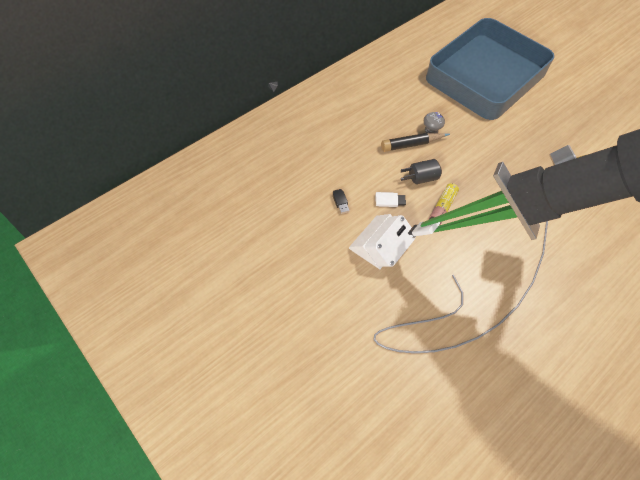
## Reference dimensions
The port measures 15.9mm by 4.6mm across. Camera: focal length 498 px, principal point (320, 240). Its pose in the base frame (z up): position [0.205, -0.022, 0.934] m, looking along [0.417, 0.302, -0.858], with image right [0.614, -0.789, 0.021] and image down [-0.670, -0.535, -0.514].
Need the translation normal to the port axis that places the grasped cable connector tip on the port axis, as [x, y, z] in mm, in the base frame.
[-0.4, 0.7, 0.6]

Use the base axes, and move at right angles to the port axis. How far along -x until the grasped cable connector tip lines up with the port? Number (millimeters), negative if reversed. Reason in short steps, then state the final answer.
Move toward the bottom of the picture ≈ -0.5 mm, along [-0.62, -0.60, -0.51]
Move to the far side ≈ -0.9 mm, along [0.79, -0.47, -0.40]
x: -0.5 × -0.62 + -0.9 × 0.79 = -0.4 mm
Answer: 0.4

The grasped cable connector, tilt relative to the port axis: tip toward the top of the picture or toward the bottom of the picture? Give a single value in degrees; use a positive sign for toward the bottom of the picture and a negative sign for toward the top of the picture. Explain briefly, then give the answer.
Tip at (411, 230)
30 mm back along its center line: (428, 227)
If it were straight, that would be at (428, 228)
The difference has a component of 1.2 px toward the top of the picture
At about 0.84 px/mm, that's 1.2 / 0.84 = 1.4 mm
Its back end leans asin(1.4 / 30) = 3° that way, so its tip points toward the bottom of the picture
Answer: 3

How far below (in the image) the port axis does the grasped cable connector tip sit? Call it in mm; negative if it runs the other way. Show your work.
Tip at (411, 230), port at (401, 230)
Gap along the axis ≈ 18.0 mm
Pushed straight in, it lands at (401, 230)
Its miss has a component of 0.4 px toward the bottom of the picture
Scale that way ≈ 0.79 px/mm
Offset = 0.4 / 0.79 = 0.5 mm
Answer: 0.5

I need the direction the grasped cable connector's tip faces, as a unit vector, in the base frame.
[0.00, 0.61, -0.79]

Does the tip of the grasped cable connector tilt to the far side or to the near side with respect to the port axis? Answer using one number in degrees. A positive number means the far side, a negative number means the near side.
2
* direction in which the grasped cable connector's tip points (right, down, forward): [-0.50, 0.08, 0.86]
